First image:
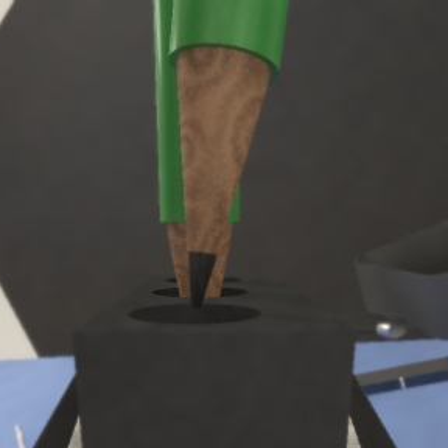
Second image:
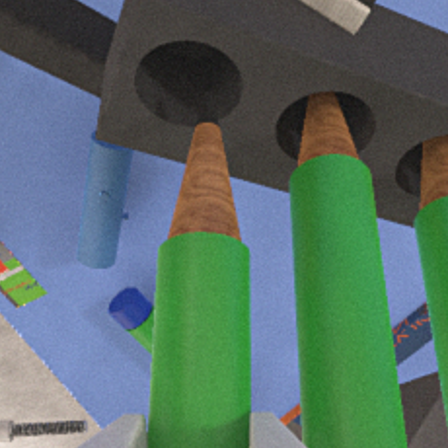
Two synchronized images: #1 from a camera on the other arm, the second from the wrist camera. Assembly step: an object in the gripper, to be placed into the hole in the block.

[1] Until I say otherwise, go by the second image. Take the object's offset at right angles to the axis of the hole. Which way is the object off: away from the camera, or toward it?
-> away
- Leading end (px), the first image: [196, 307]
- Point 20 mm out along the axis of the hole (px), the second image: [185, 155]
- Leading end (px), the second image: [208, 93]
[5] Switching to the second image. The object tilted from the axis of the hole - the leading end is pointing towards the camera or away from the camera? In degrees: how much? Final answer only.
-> Towards, 8 degrees
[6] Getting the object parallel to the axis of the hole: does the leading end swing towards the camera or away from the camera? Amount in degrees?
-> Away, 8 degrees
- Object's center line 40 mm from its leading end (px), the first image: [224, 63]
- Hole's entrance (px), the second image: [189, 86]
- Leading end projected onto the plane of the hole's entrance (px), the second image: [208, 92]
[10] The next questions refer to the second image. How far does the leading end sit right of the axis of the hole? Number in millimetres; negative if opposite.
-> 4
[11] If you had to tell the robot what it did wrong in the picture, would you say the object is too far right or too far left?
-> I'd say it's too far right.
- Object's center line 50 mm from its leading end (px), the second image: [203, 305]
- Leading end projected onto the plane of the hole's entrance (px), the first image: [196, 309]
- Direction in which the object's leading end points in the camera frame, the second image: [0.00, -0.92, 0.38]
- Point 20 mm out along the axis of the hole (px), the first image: [193, 190]
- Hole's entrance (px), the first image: [194, 312]
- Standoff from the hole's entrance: 0 mm
